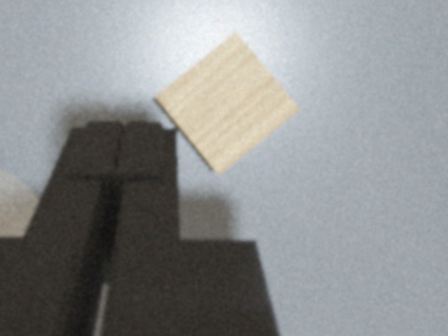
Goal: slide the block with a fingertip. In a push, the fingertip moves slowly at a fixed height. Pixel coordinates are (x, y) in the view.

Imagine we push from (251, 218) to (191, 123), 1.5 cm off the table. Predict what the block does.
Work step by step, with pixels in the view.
In the view, it goes mostly up.
The center of mass is at (224, 101).
The push's line passes left of the center of mass.
Pushing up, left of the center of mass, turns it clockwise.
Answer: It slides, and turns clockwise by about 50° (seen from above).
